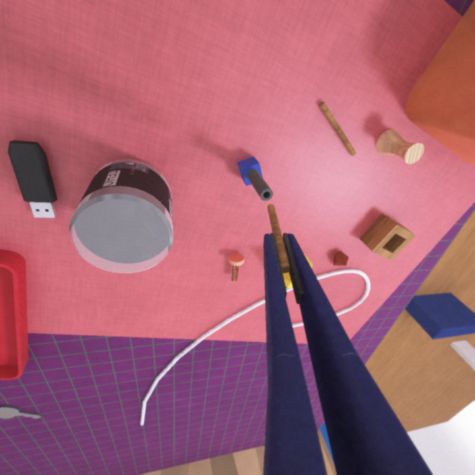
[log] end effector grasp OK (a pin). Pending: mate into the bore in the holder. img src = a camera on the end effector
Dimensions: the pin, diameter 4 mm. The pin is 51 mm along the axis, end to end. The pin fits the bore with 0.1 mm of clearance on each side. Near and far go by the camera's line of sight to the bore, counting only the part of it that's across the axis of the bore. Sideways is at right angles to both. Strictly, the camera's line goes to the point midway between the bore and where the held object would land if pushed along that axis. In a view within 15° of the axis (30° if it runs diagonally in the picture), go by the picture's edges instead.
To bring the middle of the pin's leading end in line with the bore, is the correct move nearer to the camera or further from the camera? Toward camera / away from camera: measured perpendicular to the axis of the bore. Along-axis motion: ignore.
further

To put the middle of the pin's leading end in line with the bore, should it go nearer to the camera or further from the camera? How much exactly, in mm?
further, 3.3 mm
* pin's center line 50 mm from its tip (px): [285, 268]
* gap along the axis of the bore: 17.2 mm
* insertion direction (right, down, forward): [-0.23, -0.57, 0.79]
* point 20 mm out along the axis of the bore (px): [277, 211]
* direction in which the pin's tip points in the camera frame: [-0.02, -0.59, 0.81]
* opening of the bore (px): [266, 195]
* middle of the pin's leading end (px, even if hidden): [270, 206]
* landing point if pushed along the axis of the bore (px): [261, 192]

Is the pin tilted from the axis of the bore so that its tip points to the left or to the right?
right

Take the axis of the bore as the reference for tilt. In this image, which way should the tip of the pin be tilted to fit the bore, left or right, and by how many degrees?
Left, 10.1 degrees
